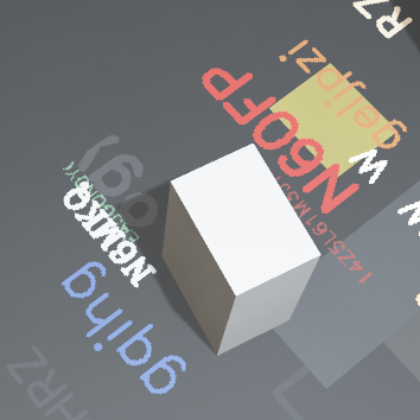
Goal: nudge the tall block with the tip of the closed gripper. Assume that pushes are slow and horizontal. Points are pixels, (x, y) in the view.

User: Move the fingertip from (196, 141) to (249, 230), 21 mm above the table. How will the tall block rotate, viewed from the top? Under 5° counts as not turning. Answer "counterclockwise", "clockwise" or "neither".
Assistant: clockwise
